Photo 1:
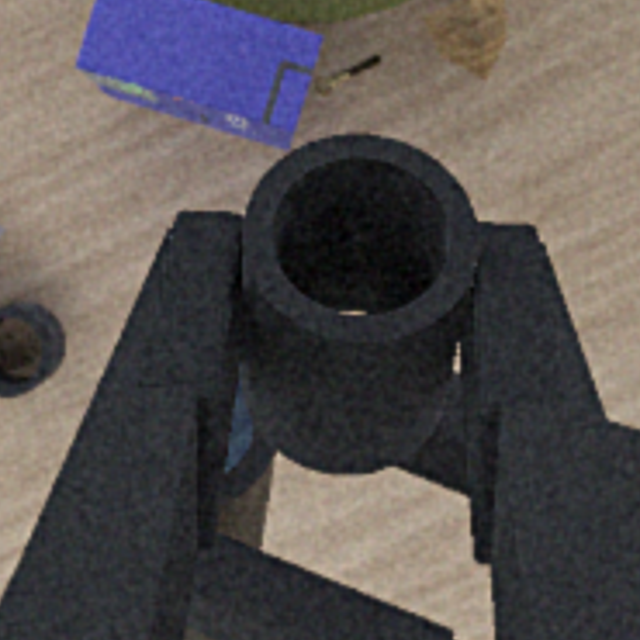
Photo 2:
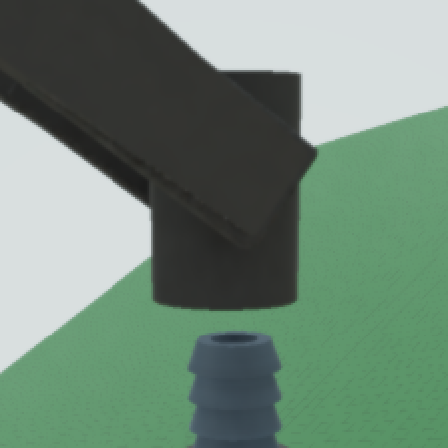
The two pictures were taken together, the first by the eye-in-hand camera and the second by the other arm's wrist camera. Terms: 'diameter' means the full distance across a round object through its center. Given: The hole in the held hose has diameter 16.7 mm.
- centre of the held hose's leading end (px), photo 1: (343, 380)
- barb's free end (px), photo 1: (191, 352)
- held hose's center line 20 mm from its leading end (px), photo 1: (353, 296)
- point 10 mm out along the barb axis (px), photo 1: (192, 315)
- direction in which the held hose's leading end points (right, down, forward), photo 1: [0.00, 0.53, 0.85]
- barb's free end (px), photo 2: (234, 338)
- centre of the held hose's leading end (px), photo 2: (224, 299)
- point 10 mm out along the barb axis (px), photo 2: (233, 280)
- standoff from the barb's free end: 10.1 mm
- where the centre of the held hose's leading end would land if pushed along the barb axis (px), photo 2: (226, 363)
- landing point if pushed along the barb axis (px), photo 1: (336, 414)

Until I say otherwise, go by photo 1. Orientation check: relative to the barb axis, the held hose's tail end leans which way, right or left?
left

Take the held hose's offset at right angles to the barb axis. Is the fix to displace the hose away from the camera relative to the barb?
Yes

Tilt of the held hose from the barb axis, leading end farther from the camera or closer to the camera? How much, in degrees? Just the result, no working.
2° closer

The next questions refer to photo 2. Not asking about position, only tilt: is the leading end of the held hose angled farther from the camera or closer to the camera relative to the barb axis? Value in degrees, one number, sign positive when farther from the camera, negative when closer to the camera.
-3

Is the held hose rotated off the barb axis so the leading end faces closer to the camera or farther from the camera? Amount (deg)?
3° closer
